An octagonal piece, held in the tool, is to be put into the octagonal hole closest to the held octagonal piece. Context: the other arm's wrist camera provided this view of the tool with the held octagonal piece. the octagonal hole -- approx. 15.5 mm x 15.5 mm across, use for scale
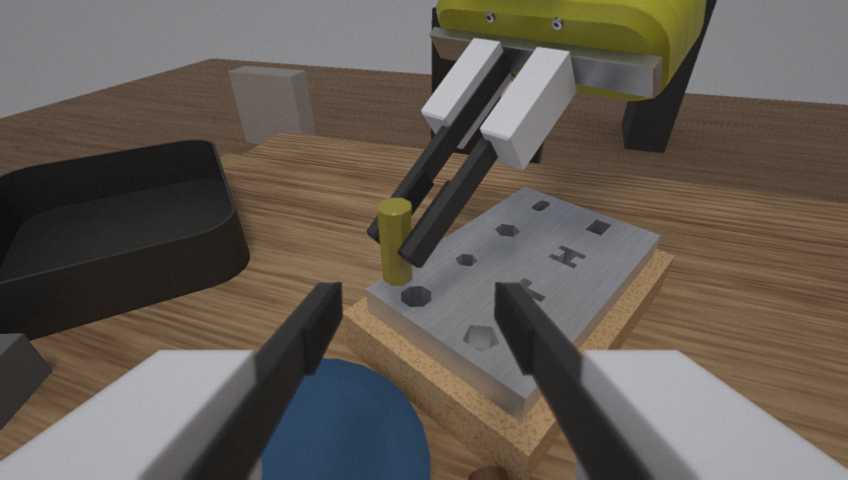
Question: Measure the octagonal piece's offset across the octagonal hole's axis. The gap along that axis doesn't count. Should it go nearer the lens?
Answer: No
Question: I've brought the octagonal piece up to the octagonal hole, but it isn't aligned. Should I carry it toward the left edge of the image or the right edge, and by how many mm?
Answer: The right edge, 8.3 mm
